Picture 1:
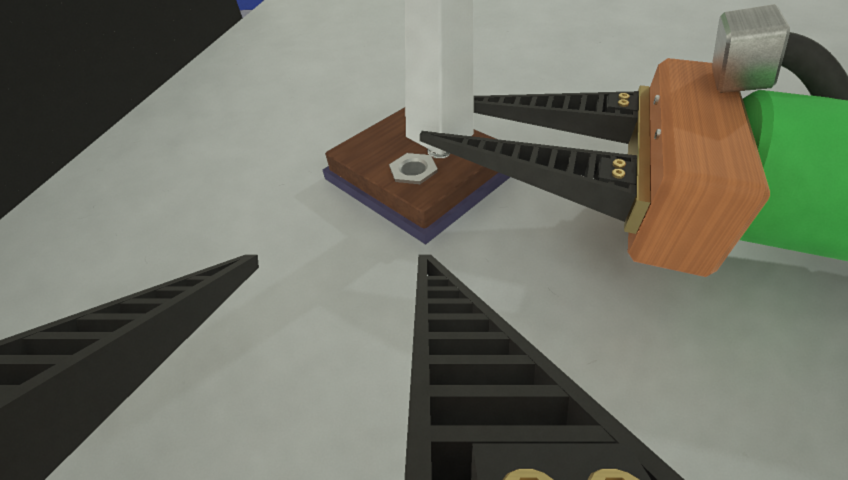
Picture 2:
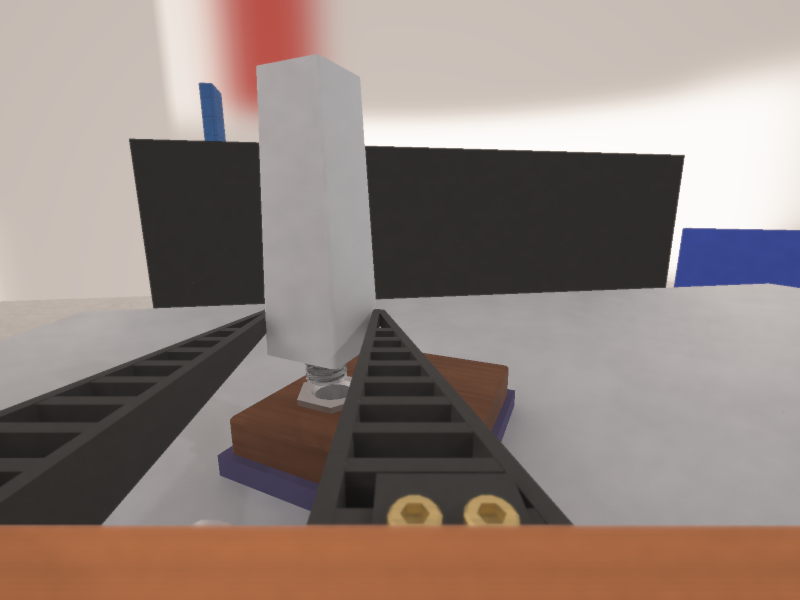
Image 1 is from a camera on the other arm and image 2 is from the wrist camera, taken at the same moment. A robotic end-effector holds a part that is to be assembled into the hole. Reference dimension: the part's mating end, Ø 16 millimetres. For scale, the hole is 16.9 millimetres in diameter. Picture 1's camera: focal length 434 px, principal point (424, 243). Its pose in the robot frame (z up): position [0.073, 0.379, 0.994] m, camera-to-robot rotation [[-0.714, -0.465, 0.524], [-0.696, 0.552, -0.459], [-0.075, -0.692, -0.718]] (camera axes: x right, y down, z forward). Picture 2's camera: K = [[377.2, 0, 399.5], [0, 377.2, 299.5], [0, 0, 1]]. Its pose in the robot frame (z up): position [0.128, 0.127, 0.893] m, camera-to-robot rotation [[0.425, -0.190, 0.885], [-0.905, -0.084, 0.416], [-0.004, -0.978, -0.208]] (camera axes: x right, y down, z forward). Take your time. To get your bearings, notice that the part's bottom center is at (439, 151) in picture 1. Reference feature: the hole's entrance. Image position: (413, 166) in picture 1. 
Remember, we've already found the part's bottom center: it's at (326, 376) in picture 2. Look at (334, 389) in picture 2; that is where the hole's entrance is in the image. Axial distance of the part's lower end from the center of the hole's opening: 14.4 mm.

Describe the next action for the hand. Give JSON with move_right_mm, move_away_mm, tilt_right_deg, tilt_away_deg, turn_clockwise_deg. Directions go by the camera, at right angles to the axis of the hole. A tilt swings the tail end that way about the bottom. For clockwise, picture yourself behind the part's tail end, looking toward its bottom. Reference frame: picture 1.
{"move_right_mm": -18.3, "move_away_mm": 6.3, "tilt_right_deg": -3, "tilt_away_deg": 1, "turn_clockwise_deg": 0}
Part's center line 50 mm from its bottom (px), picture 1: (439, 76)
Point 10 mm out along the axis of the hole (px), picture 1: (411, 154)
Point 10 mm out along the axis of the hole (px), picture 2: (333, 368)
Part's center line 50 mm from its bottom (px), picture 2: (319, 247)
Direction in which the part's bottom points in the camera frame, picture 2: [0.00, 0.97, 0.25]
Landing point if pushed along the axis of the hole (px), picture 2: (328, 410)
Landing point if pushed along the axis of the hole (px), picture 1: (440, 169)
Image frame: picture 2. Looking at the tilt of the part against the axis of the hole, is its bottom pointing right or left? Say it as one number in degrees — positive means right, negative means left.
0
